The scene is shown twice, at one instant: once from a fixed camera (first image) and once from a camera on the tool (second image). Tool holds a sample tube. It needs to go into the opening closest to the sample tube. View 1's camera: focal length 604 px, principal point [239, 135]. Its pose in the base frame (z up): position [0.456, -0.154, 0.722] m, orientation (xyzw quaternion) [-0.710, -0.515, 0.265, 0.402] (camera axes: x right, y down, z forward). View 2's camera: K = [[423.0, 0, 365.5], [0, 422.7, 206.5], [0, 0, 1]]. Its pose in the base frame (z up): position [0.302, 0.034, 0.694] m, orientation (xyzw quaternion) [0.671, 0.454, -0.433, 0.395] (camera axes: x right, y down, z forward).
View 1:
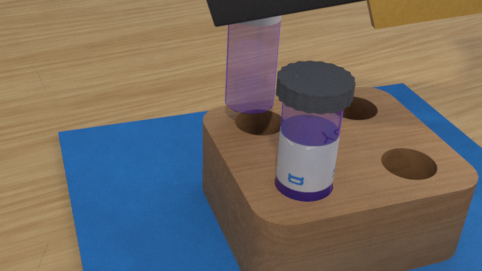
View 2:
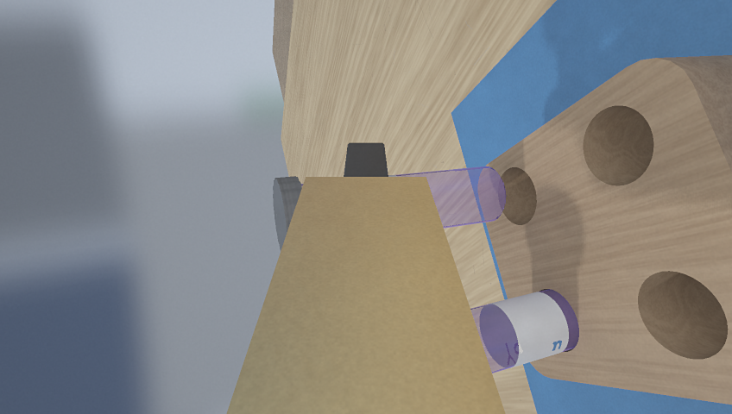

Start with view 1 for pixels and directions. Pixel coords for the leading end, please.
[249, 103]
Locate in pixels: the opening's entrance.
[259, 121]
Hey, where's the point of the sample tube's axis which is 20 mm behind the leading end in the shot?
[252, 53]
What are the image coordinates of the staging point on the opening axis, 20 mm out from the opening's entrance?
[263, 74]
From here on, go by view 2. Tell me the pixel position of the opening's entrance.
[516, 196]
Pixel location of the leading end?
[489, 193]
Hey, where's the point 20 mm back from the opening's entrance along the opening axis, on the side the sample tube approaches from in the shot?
[462, 204]
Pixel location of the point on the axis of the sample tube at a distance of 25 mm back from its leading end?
[421, 201]
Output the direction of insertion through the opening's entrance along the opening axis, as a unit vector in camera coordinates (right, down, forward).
[0.94, -0.14, 0.31]
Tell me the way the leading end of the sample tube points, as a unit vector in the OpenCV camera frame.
[0.94, -0.11, 0.33]
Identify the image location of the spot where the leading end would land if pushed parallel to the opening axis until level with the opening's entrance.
[507, 191]
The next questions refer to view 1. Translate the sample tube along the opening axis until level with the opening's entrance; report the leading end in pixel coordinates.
[248, 119]
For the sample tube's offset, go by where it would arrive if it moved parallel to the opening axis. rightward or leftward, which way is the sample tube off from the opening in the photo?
leftward
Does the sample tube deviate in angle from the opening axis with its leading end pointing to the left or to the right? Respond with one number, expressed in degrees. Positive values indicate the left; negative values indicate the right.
+1
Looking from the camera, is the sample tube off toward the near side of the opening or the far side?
Far side
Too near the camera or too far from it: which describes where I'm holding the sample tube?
Too far from it.
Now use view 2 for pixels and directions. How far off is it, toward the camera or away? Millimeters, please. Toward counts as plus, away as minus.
-4.1 mm
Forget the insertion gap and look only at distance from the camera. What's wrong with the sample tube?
Too far from the camera.
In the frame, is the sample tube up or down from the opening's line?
It's up from the line in the frame.
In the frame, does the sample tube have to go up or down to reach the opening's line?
It has to go down in the frame.
